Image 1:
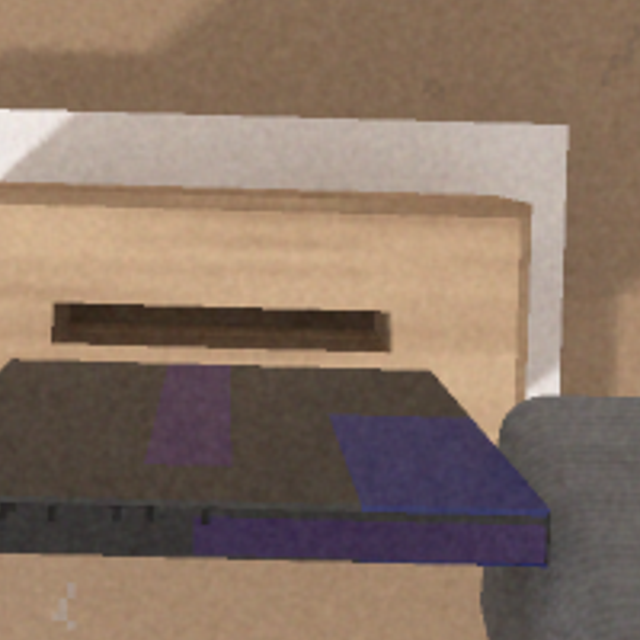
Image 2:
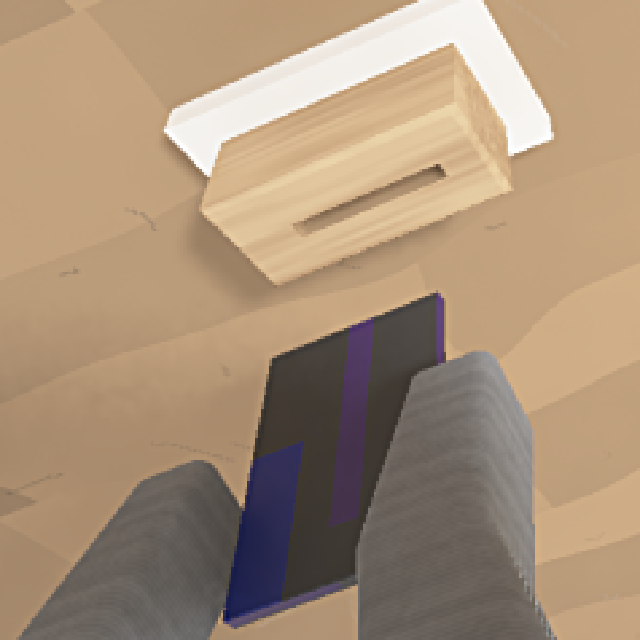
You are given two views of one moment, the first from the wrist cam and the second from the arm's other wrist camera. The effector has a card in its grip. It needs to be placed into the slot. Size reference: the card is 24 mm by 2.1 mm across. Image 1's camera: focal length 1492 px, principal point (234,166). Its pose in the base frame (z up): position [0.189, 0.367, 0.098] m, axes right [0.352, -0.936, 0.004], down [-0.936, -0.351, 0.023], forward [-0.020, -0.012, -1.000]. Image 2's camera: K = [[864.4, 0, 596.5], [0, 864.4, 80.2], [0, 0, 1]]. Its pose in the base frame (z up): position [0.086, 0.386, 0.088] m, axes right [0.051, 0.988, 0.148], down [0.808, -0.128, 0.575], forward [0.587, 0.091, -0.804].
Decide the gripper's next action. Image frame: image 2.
It's lined up and straight, so guide it straight in.
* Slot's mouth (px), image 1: (222,327)
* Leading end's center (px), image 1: (220,382)
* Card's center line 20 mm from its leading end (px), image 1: (218,458)
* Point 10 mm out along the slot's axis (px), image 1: (221,347)
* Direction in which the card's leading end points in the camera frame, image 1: [-0.01, -0.02, 1.00]
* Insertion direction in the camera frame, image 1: [0.00, -0.02, 1.00]
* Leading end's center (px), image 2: (357,328)
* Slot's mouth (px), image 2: (369,200)
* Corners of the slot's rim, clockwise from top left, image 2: (291,224), (438,163), (448,176), (302,237)
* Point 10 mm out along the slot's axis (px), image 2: (365,249)
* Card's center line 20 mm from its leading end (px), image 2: (344,474)
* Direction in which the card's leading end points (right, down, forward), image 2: [-0.15, -0.58, 0.80]
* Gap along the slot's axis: 24 mm
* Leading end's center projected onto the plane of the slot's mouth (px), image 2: (369,200)
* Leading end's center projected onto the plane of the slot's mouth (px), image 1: (222,327)
